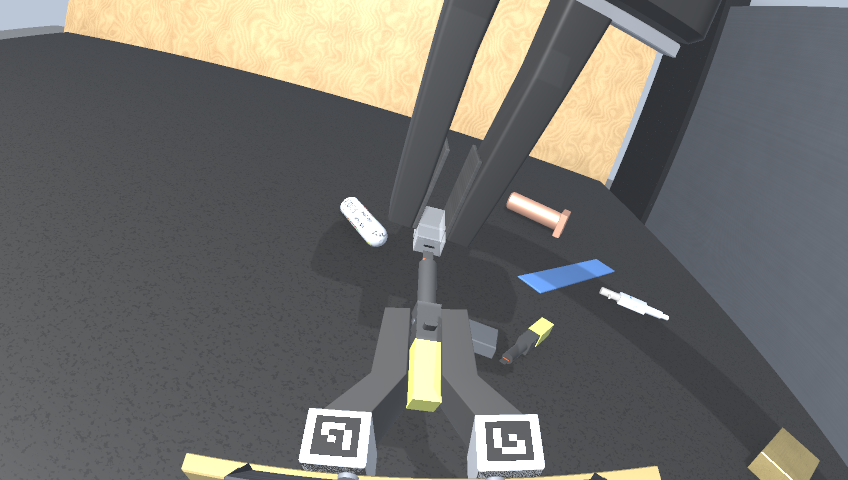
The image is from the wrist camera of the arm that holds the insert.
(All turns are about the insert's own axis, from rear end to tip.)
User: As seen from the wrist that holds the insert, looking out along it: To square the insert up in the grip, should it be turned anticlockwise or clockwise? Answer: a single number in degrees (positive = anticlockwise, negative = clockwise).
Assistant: 14

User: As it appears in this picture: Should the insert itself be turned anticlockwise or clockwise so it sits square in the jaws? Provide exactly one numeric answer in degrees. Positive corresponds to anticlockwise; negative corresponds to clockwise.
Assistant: 14
